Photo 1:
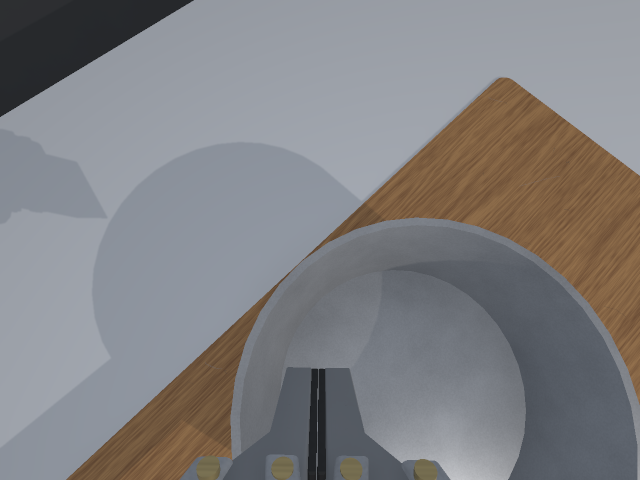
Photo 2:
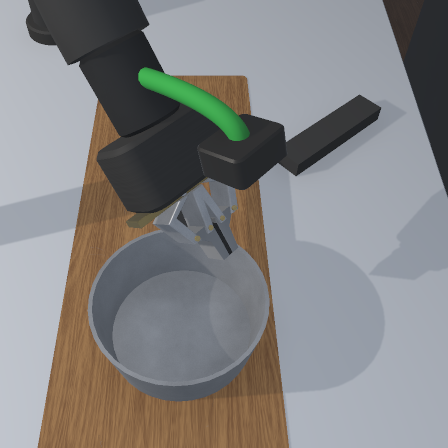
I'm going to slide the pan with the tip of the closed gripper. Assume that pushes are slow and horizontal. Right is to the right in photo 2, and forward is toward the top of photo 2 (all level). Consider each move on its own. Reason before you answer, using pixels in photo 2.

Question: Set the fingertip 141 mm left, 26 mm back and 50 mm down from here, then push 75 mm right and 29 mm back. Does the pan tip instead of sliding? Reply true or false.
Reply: Center of mass: (181, 309)
Path: (62, 306) to (144, 337)
The push is 40 mm up, and the edge of the base is 68 mm past the center of mass.
Tipping takes table friction over about 1.7, and most tables have less.
Answer: false

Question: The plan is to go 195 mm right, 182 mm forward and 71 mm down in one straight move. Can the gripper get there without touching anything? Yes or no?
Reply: Path of the gripper's tip: (223, 252) to (386, 164)
Height above the table: 90 mm to 19 mm
Nothing is in the way.
Answer: Yes
